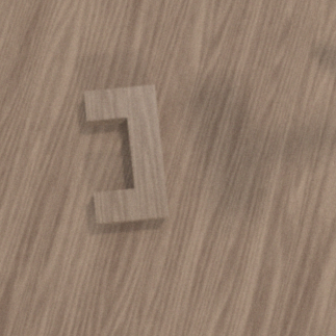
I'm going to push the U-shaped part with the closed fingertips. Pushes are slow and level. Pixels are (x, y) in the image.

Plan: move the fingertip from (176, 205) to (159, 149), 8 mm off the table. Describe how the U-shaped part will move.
It slides along with almost no turn.
